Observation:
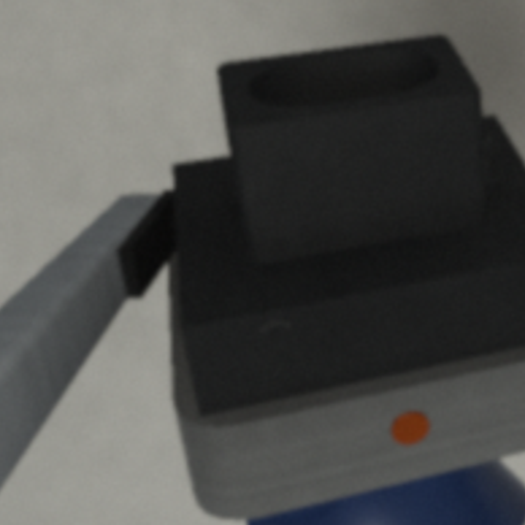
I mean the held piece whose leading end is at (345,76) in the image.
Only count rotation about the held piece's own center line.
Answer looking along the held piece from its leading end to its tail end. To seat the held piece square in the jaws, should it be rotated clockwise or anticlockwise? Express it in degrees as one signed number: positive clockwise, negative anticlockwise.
+21
